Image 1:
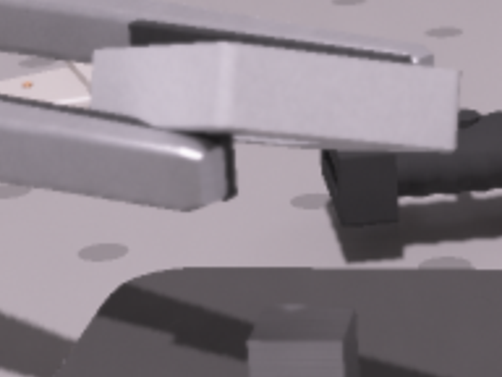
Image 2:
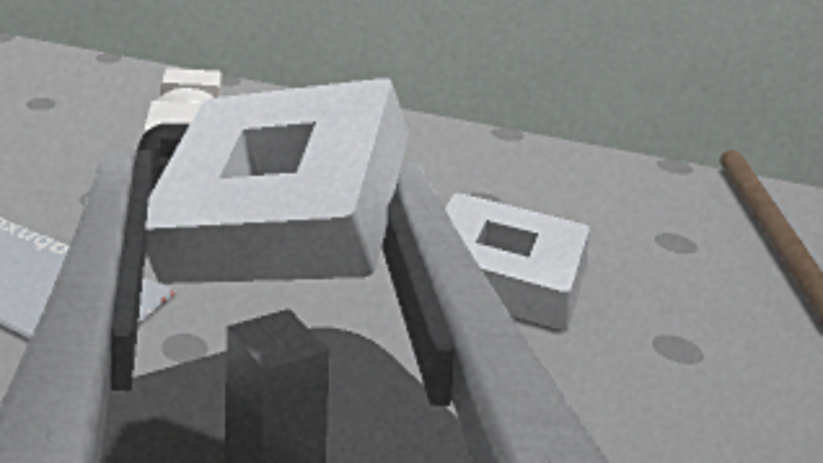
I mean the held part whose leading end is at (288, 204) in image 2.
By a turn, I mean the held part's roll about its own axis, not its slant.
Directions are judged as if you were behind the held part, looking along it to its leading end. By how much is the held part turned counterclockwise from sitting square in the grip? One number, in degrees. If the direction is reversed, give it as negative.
-19
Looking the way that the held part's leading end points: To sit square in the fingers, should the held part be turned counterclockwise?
yes
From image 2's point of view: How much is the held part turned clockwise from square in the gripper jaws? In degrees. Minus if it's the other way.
+19
